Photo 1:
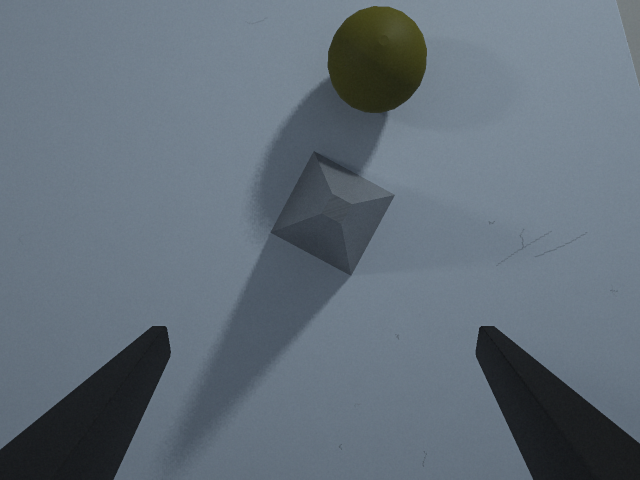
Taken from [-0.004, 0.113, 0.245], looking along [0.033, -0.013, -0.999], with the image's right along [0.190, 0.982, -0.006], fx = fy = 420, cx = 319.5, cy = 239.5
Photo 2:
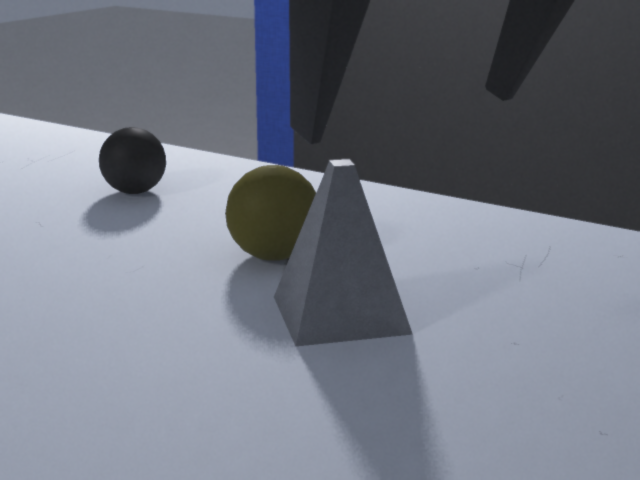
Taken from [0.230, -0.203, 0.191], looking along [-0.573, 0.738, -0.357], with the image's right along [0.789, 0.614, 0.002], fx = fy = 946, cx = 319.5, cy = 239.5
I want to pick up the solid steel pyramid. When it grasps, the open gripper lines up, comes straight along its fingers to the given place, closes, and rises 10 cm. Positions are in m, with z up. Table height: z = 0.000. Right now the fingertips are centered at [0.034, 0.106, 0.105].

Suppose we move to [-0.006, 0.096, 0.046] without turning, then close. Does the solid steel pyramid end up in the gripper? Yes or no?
No
